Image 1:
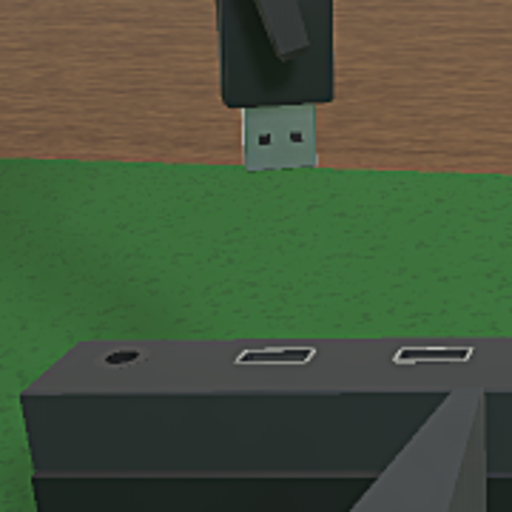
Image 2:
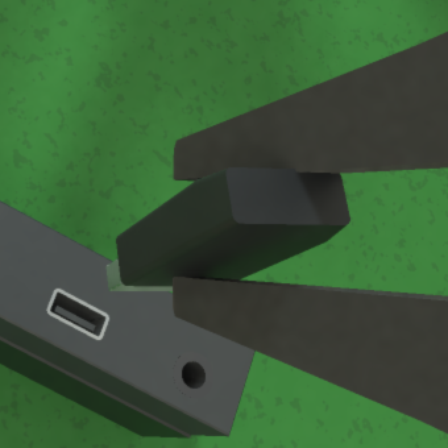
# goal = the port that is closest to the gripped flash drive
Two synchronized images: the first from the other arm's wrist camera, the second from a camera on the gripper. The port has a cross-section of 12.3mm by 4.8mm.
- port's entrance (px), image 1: (275, 356)
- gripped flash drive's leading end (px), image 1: (280, 165)
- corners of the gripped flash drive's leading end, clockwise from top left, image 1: (243, 164), (313, 158), (317, 167), (246, 172)
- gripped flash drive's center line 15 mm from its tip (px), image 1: (276, 82)
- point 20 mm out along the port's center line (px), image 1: (261, 252)
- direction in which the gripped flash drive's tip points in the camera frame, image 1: [-0.04, 0.94, 0.33]
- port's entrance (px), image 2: (78, 314)
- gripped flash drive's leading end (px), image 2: (139, 278)
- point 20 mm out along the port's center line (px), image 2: (123, 302)
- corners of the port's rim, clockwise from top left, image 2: (57, 291), (106, 317), (99, 337), (49, 311)
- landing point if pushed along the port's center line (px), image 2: (56, 304)
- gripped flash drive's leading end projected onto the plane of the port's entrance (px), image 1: (304, 355)
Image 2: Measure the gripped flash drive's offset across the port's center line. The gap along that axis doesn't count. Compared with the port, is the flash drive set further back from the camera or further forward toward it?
Further forward
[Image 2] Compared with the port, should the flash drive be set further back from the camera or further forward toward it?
Further back
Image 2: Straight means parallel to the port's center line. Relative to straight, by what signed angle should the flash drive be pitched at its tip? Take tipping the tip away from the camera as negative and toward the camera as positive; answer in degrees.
+3°
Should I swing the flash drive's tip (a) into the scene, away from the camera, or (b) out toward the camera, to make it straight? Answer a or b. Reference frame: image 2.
b
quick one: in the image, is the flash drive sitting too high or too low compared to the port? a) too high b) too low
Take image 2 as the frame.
a
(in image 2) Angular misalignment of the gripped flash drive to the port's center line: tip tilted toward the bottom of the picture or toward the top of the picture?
down
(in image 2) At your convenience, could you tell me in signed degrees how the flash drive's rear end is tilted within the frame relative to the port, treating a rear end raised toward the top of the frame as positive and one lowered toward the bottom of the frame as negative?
+5°
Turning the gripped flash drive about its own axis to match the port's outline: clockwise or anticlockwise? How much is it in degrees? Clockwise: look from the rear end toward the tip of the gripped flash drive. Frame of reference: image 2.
clockwise, 26 degrees
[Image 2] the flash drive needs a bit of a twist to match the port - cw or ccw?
cw
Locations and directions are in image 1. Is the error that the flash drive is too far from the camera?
No
